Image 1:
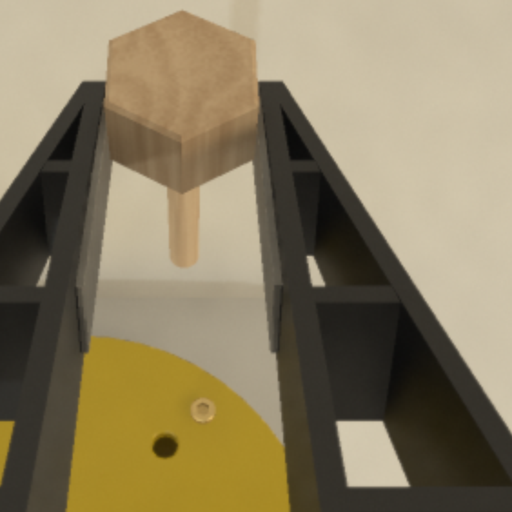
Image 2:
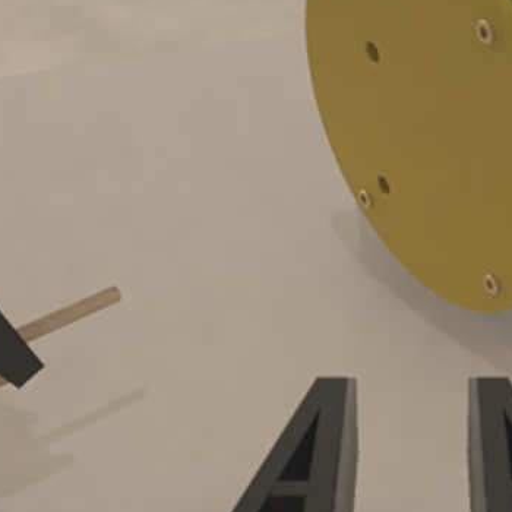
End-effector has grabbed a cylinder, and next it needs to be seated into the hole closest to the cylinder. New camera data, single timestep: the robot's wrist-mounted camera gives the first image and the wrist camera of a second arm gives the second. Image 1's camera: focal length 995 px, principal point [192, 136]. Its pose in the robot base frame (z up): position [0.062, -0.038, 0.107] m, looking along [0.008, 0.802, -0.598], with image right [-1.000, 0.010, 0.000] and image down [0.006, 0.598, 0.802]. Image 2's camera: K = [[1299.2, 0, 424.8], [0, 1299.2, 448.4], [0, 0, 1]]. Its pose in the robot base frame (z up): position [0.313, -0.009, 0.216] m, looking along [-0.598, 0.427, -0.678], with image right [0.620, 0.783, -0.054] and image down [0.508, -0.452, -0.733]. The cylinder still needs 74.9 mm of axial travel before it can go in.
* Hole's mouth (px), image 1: [164, 444]
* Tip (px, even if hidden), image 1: [184, 257]
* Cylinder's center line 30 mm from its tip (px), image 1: [182, 125]
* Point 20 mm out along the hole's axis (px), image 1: [162, 406]
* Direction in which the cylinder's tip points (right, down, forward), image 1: [0.00, 0.60, 0.80]
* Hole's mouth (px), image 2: [383, 186]
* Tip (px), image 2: [118, 292]
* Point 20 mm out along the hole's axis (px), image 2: [319, 214]
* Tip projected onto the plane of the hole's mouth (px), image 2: [373, 178]
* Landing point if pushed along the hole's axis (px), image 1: [186, 445]
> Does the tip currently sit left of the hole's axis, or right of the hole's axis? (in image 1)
Right
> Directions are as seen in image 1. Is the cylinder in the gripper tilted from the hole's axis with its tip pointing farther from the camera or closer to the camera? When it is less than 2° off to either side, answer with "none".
none
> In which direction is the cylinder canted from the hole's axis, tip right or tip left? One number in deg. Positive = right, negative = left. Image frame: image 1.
0
